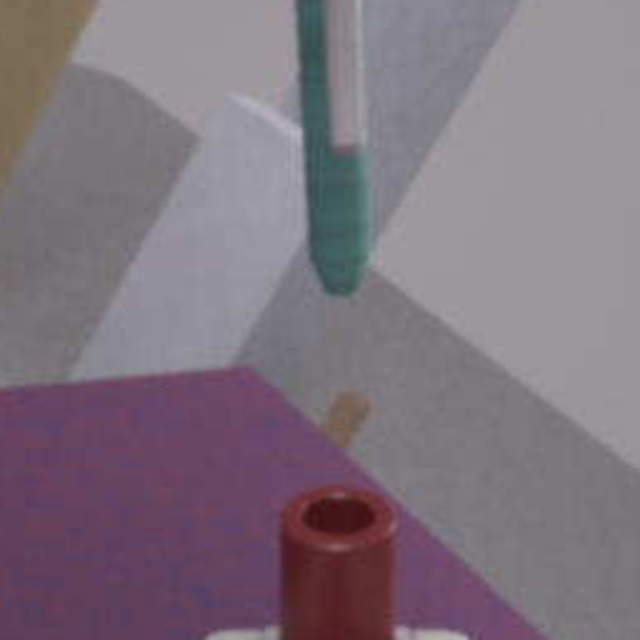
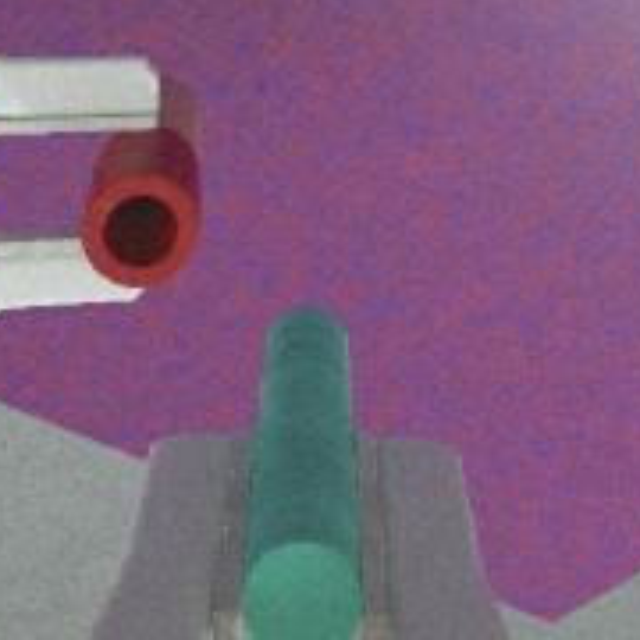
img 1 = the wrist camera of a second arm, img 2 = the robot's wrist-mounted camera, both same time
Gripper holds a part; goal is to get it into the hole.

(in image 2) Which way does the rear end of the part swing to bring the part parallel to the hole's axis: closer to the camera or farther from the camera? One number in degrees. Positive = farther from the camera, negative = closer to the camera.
3.5
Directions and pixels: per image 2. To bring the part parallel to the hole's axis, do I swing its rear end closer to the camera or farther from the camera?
farther
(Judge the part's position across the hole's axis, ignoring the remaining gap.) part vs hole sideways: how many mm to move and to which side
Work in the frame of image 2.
18.5 mm, left
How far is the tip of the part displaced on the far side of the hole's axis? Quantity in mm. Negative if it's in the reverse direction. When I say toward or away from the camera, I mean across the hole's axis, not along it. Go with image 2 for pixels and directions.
1.6
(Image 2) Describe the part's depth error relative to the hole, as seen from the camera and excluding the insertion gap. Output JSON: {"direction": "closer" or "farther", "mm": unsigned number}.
{"direction": "farther", "mm": 1.6}
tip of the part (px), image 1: [341, 290]
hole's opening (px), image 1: [338, 513]
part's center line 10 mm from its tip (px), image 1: [338, 222]
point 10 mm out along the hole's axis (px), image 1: [339, 436]
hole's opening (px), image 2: [140, 232]
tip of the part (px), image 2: [307, 326]
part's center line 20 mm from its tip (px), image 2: [305, 424]
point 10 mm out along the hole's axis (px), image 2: [136, 269]
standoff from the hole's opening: 22.8 mm
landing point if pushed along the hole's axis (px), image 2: [292, 235]
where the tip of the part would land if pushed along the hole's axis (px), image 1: [339, 444]
